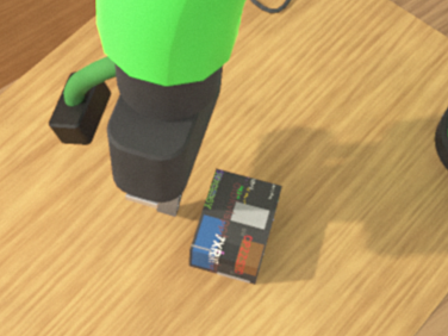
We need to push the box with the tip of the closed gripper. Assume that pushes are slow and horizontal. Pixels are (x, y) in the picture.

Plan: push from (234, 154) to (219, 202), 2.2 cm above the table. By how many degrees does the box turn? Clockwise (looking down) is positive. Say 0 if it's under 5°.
-11
